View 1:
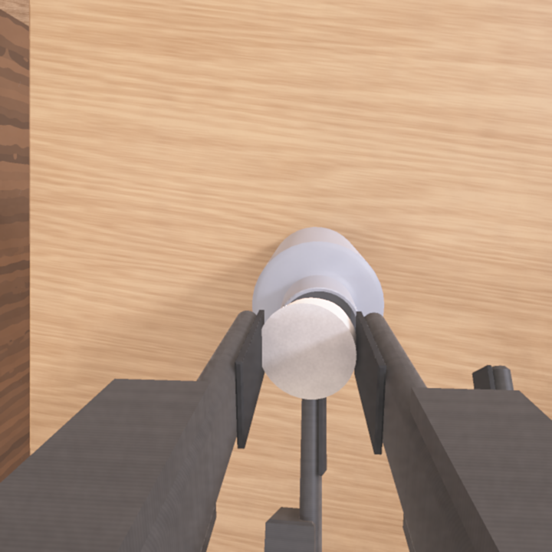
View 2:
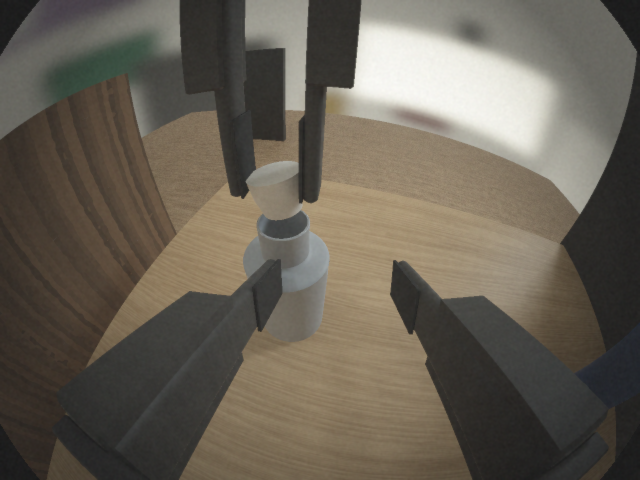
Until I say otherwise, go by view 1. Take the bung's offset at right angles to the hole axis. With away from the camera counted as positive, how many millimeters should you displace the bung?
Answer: 2.0 mm

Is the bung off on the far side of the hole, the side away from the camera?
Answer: No

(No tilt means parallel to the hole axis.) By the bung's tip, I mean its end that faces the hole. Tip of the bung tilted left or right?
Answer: Right

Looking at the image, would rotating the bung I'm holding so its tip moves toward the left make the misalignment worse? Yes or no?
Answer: No

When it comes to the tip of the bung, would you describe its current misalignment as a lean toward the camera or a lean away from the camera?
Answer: Away
